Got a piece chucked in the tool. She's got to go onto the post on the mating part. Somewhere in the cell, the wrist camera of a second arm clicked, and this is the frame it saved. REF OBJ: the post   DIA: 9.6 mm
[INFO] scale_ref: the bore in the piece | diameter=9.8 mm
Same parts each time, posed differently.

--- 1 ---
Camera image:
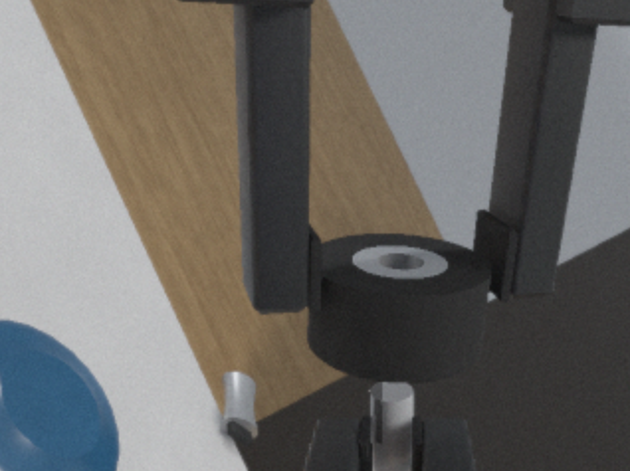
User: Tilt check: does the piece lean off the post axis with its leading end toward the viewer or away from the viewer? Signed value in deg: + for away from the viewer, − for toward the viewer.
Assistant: -2
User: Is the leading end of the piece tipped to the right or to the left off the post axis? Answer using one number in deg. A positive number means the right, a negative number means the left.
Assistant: -4
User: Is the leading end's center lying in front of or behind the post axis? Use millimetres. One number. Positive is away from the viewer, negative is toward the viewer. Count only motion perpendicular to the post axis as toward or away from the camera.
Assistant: -1.9
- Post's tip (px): [391, 390]

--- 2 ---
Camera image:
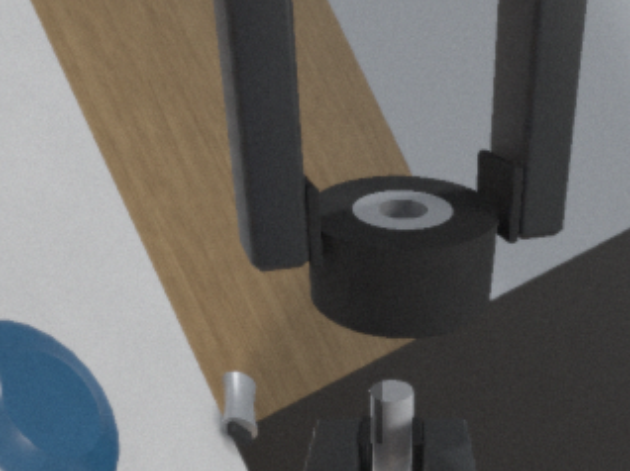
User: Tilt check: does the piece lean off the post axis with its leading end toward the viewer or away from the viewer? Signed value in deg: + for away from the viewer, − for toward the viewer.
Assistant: 5
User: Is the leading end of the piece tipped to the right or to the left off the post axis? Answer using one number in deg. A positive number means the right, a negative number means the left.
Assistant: -1
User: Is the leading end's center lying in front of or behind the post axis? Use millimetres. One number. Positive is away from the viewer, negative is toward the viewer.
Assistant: -1.4
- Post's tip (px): [391, 390]

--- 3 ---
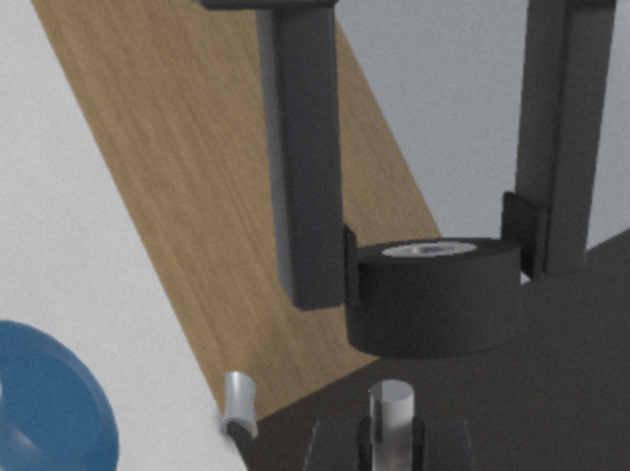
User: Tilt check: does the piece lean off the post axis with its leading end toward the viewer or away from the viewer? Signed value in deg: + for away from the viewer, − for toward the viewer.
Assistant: -12
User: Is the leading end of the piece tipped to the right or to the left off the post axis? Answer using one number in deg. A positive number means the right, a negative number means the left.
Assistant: 4
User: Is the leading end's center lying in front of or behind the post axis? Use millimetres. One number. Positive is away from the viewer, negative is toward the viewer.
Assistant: -1.1
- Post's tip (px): [391, 390]

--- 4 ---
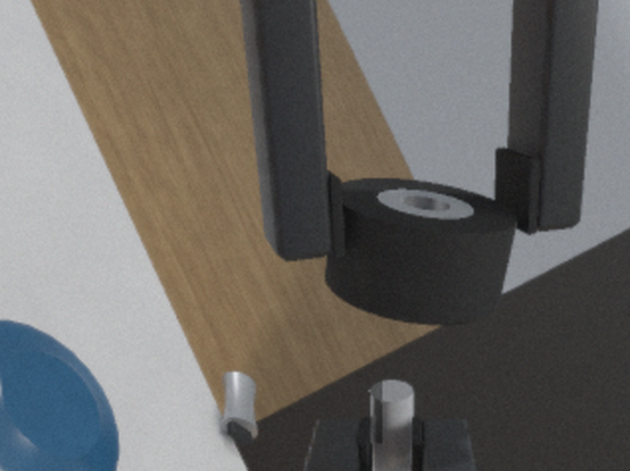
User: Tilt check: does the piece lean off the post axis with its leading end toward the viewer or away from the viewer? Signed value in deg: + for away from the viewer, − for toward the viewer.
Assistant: -2
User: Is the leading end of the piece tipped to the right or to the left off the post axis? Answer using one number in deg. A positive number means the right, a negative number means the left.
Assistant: -8
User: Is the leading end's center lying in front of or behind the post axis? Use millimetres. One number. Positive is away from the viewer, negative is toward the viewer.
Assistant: 1.5
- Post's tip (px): [391, 390]

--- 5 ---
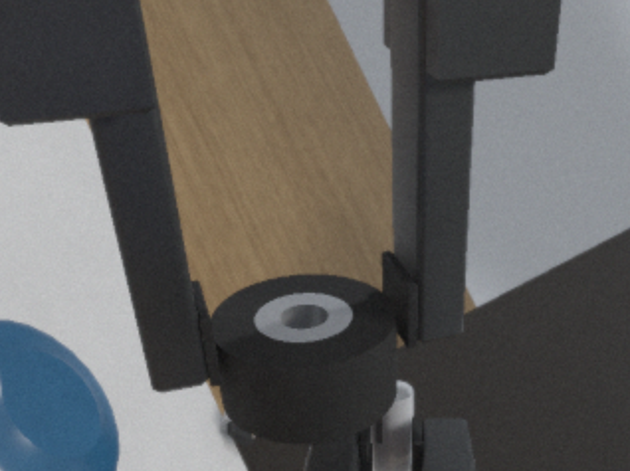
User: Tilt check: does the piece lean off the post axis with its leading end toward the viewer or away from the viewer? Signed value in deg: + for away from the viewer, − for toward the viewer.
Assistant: 5
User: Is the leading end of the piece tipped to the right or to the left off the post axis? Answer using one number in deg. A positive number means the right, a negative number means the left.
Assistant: 1
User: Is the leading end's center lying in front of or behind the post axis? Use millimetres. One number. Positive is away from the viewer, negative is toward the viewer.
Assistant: -6.0
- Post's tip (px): [391, 390]

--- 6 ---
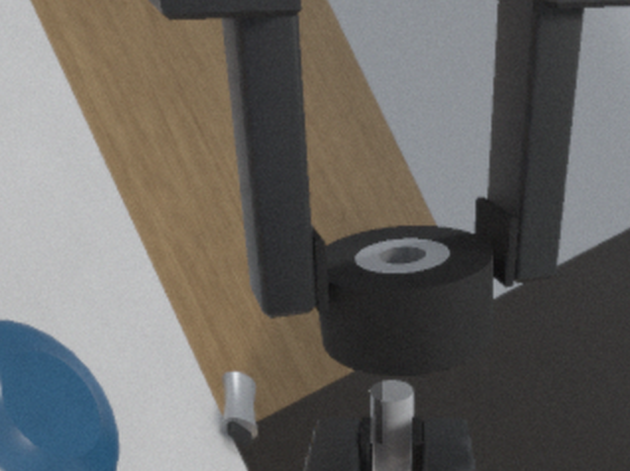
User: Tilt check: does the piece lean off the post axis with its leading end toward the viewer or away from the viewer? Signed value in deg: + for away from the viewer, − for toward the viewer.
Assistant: 0
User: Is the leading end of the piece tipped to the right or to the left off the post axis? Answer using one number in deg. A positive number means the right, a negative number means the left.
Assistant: 4
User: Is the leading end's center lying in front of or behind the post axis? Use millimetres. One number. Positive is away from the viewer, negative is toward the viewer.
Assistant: 1.2
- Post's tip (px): [391, 390]

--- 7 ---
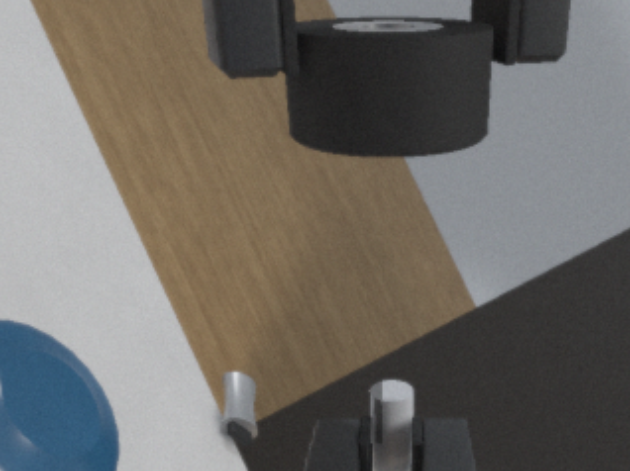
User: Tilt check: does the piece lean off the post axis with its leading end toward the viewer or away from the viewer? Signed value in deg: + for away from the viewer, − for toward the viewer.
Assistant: 0
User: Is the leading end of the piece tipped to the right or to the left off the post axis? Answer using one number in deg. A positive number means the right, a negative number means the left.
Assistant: 0
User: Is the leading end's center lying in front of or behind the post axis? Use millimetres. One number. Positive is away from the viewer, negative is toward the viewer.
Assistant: 0.0
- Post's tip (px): [391, 390]

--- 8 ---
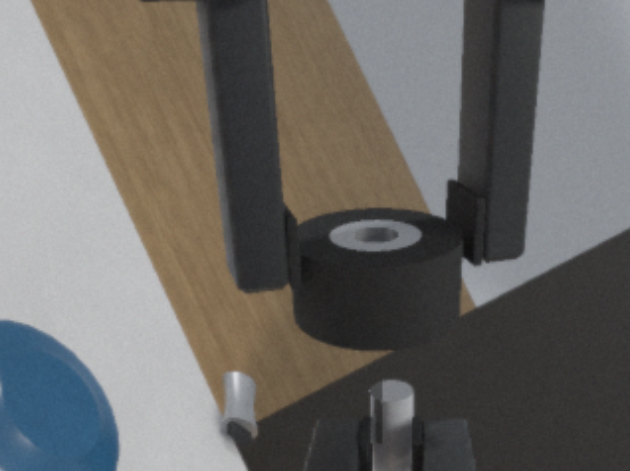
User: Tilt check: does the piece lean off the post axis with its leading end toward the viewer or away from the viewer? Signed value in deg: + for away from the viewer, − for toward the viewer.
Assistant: 0
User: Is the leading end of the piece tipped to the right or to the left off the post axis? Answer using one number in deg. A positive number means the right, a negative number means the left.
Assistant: 0
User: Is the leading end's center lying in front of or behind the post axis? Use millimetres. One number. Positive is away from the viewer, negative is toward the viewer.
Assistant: 8.6
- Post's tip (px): [391, 390]
